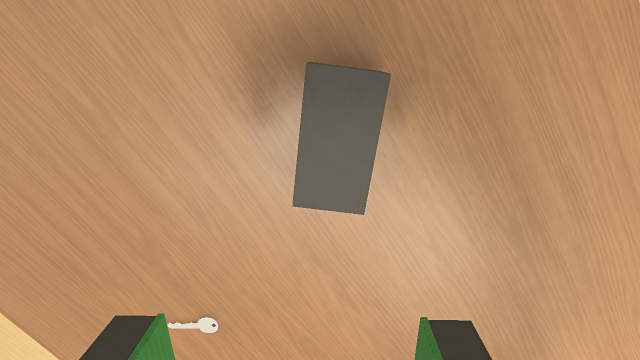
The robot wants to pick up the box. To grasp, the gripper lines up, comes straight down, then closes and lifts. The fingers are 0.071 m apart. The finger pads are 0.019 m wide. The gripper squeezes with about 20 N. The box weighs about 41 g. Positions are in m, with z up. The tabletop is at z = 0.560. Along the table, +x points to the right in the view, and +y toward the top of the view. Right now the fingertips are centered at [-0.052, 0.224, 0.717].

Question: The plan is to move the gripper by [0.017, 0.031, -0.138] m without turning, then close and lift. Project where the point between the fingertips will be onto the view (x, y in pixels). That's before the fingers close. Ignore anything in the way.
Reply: [338, 129]

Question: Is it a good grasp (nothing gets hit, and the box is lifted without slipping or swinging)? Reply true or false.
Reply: true
